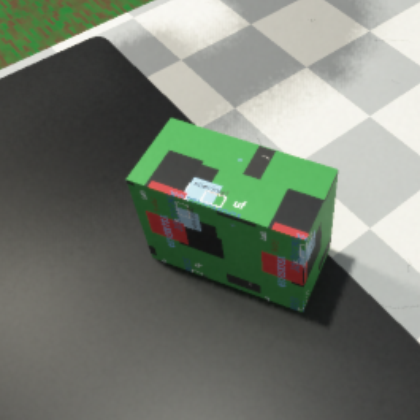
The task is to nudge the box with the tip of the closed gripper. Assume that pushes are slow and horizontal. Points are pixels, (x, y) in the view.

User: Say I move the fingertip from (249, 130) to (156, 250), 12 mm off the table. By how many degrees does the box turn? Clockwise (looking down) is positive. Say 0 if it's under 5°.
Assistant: -58

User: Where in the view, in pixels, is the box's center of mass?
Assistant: (237, 216)
